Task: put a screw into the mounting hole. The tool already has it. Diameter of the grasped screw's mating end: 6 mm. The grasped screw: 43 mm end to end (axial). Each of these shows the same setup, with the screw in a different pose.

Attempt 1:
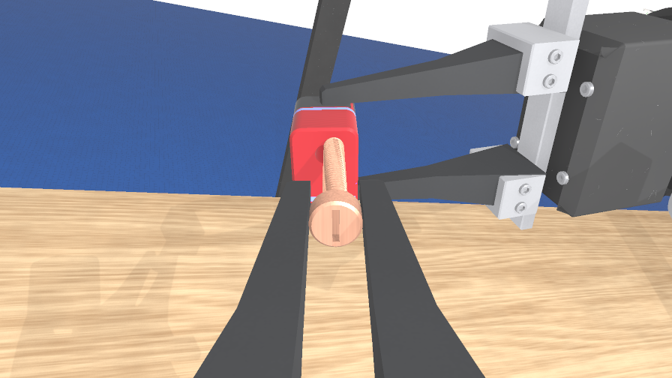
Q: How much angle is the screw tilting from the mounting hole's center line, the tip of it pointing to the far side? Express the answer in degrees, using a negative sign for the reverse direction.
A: 3
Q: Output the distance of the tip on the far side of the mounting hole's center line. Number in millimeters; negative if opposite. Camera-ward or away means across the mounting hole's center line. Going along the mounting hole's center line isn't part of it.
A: -4
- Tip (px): (333, 146)
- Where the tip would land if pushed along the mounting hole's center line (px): (333, 142)
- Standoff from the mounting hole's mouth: 2 mm

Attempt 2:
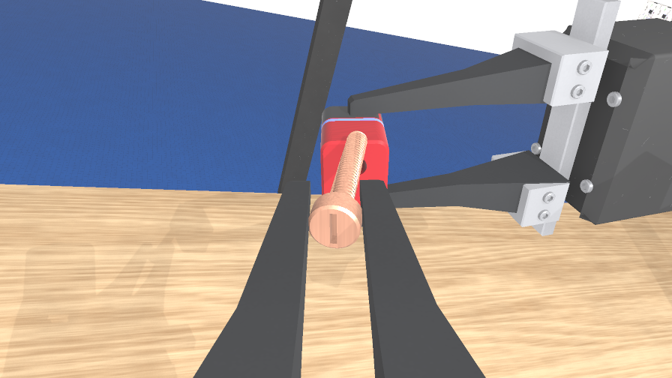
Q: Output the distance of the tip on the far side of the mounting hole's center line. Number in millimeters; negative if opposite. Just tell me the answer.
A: -9
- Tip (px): (357, 139)
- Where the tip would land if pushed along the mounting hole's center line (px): (357, 138)
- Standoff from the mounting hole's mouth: 1 mm

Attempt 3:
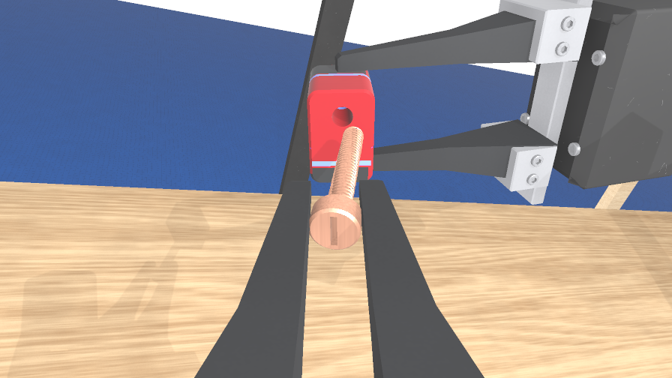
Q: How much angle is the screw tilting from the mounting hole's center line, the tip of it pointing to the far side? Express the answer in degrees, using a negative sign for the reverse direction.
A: -4
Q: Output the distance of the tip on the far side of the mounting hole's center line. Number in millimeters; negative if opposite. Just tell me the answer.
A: 2
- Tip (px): (353, 135)
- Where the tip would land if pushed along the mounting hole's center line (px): (352, 122)
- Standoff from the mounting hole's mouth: 10 mm

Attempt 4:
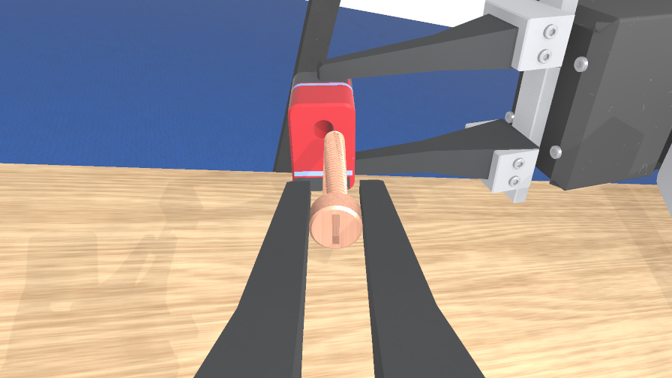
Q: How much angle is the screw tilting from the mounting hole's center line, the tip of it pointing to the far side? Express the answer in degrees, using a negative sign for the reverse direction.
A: 2
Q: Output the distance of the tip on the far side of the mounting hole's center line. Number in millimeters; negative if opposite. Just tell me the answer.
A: -1
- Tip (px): (334, 139)
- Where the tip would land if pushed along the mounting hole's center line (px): (334, 126)
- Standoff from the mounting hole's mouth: 8 mm

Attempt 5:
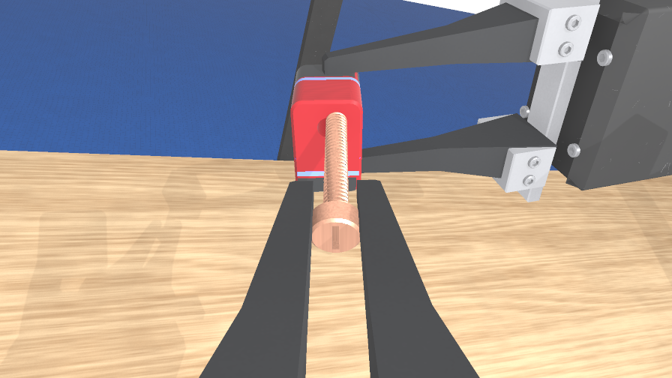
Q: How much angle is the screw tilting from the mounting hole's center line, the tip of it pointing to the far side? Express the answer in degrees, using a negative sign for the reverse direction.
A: -8
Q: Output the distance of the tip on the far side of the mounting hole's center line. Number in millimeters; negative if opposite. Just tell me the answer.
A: -3
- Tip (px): (336, 120)
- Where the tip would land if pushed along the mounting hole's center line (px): (336, 119)
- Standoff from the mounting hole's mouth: 1 mm

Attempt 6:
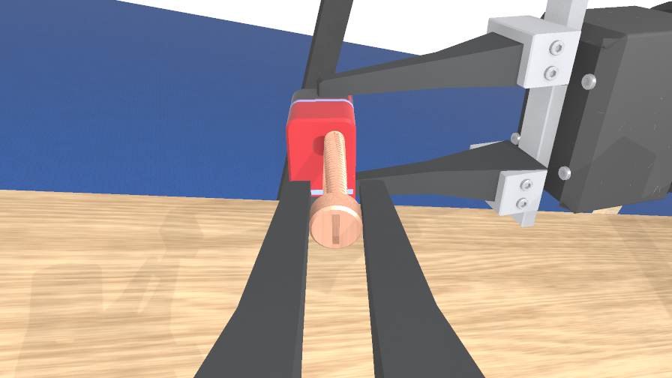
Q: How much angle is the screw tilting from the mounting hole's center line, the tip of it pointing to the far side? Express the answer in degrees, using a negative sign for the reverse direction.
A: -2
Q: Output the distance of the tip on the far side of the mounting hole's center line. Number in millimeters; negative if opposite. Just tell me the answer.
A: -2
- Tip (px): (334, 139)
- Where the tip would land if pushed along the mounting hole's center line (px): (334, 138)
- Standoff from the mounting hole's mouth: 1 mm

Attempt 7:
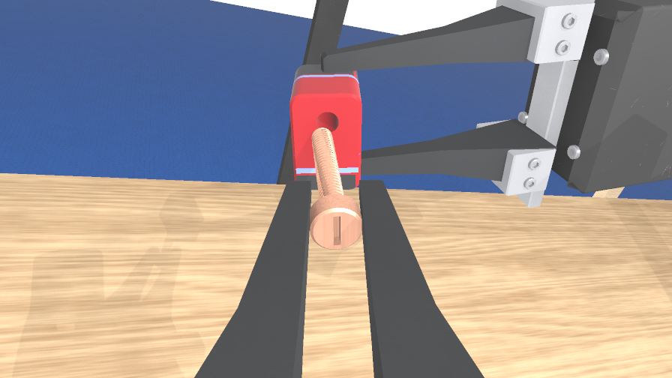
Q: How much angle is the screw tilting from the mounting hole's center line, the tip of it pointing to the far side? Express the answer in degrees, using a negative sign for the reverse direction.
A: -2
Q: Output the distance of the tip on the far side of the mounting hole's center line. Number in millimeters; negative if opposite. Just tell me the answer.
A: 4
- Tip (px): (321, 136)
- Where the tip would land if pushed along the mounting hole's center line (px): (321, 135)
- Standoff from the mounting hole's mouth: 1 mm

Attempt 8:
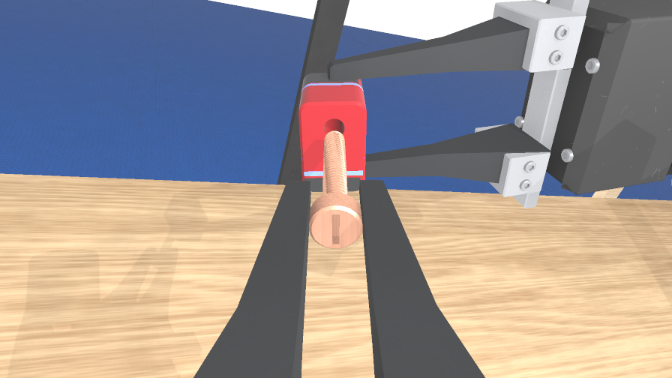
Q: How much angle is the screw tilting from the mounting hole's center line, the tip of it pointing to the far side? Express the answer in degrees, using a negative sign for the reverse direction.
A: 0
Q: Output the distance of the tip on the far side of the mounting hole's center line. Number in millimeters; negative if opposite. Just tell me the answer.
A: 0
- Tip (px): (334, 139)
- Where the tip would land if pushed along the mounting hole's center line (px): (334, 128)
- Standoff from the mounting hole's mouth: 8 mm
